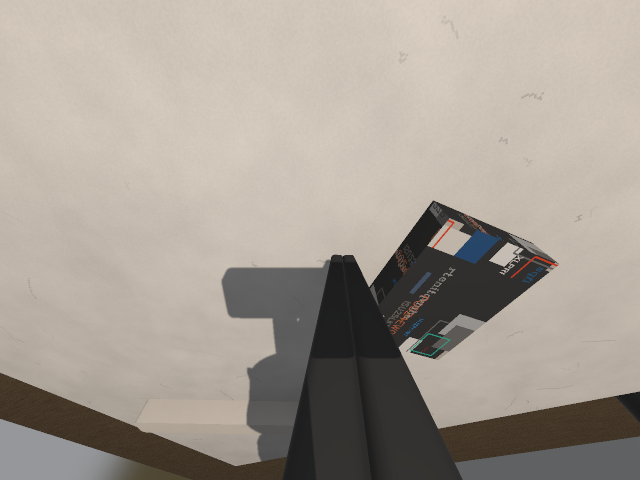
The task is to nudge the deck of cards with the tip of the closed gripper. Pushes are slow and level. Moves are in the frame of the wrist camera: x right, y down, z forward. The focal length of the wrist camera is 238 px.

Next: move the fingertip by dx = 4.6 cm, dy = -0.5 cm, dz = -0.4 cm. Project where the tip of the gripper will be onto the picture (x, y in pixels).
(445, 257)

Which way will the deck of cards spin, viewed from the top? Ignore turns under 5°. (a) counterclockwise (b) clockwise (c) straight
b
